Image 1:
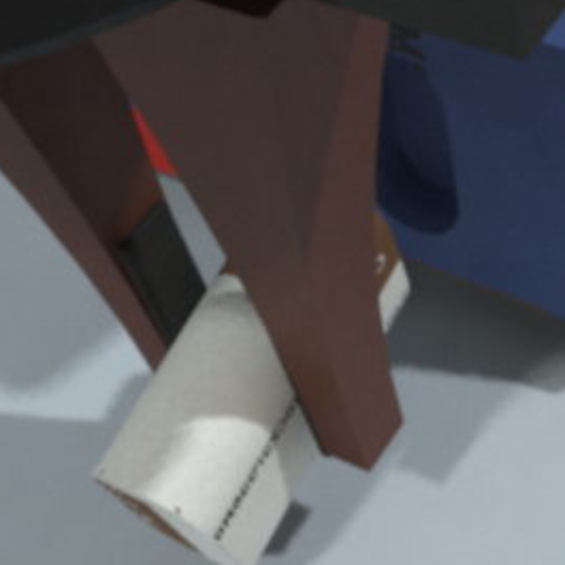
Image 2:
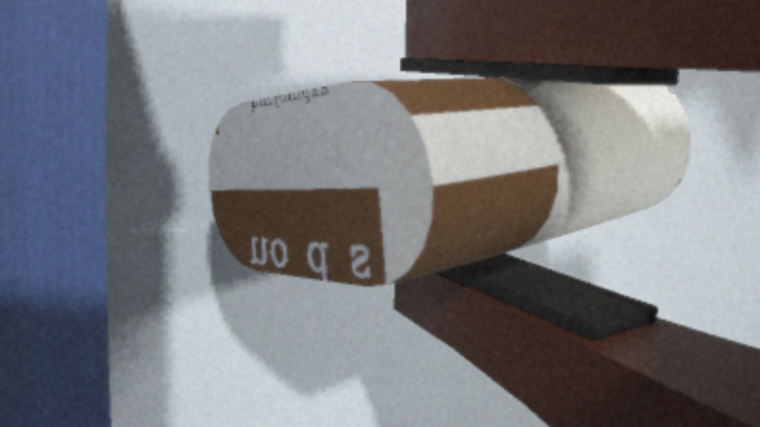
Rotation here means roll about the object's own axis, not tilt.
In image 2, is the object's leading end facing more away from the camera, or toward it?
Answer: Toward
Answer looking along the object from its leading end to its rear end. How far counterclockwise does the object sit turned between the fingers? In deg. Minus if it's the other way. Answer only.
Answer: 10
